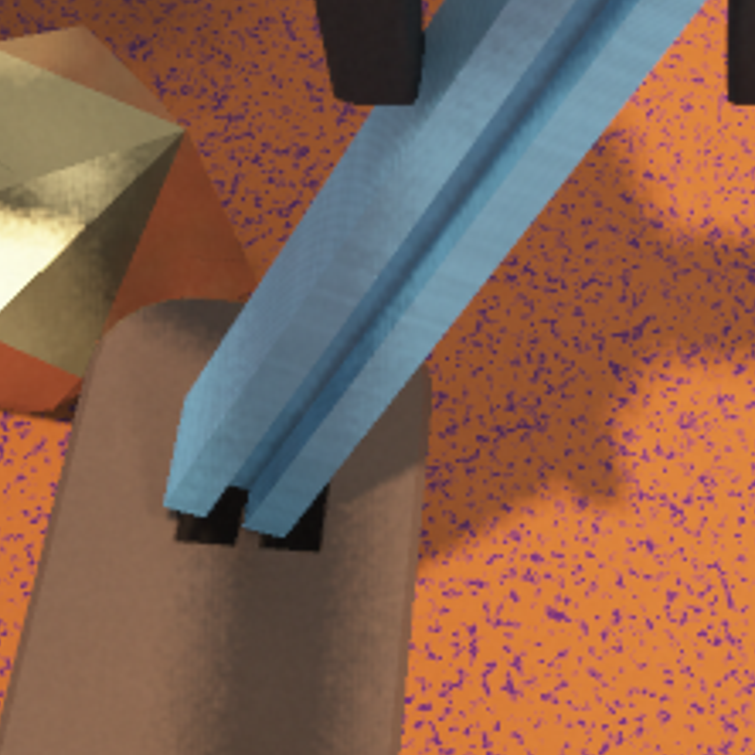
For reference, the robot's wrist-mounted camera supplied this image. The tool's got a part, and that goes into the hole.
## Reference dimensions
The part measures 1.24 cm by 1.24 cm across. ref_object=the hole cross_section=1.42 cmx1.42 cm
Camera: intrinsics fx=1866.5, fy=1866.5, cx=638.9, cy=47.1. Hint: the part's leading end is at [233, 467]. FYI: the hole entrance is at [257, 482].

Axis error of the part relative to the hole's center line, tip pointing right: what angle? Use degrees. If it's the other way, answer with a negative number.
-19.9
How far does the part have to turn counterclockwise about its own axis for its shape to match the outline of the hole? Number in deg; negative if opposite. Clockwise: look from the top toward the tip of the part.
0.0
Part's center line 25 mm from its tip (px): [327, 336]
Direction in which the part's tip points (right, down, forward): [-0.48, 0.62, 0.62]
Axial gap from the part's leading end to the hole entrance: 2.3 mm
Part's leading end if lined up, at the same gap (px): [257, 470]
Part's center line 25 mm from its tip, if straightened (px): [232, 321]
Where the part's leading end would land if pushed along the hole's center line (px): [233, 479]
